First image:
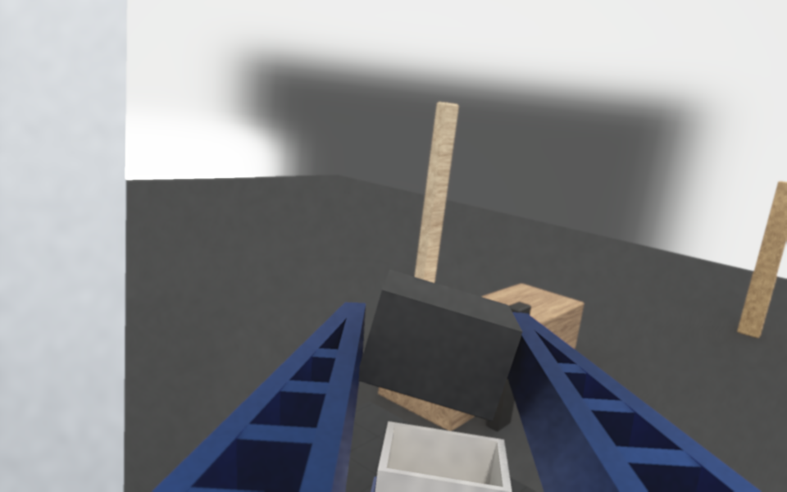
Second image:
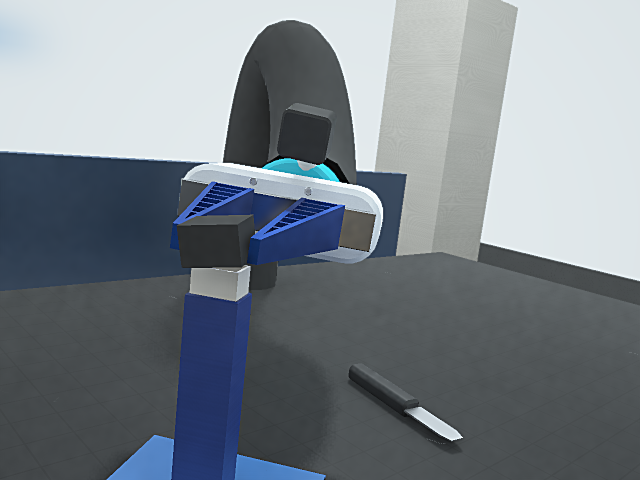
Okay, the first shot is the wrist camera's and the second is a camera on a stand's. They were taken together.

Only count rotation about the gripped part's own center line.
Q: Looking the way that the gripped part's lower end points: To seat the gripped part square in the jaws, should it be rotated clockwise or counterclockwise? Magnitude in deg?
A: Counterclockwise, 4°

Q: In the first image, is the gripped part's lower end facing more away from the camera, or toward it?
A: Away
